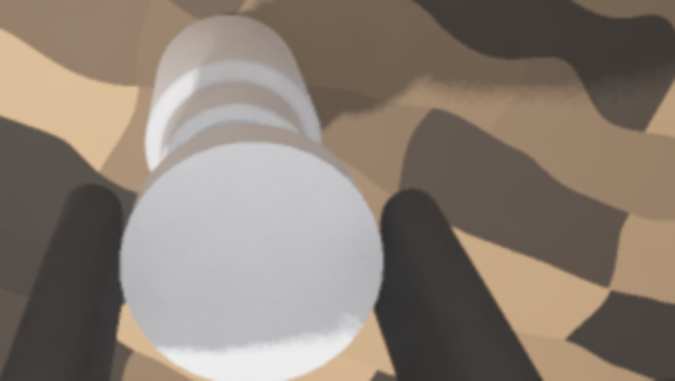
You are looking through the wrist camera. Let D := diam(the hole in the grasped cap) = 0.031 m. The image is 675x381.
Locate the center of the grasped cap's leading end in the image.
[249, 240]

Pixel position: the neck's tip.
[237, 181]

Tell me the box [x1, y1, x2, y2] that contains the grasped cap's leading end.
[129, 124, 369, 347]

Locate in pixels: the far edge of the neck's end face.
[244, 249]

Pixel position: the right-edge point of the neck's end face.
[312, 172]

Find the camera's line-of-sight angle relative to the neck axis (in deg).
21.8 degrees

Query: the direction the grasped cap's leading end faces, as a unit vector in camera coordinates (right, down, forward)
[0.03, -0.11, 0.99]

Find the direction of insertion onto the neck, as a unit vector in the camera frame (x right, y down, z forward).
[0.00, -0.21, 0.98]

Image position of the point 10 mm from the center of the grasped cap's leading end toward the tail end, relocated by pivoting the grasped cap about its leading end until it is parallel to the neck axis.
[253, 271]

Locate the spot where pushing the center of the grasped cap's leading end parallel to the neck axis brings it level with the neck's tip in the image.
[240, 156]

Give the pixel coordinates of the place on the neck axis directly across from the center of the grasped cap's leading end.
[245, 270]

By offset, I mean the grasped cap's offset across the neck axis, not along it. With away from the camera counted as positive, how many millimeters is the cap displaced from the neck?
-4.8 mm

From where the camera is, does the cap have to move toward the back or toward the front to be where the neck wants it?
back

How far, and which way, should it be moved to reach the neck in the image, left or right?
1.1 mm left

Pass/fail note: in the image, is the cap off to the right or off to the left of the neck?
Off to the right
